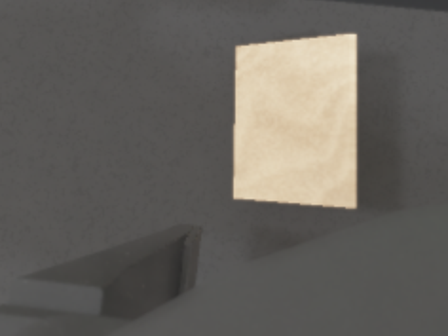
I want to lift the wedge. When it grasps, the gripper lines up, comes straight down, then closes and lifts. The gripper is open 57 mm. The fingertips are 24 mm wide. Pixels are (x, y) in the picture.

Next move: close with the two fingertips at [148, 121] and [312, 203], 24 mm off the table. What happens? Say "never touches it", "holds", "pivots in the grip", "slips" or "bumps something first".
bumps something first
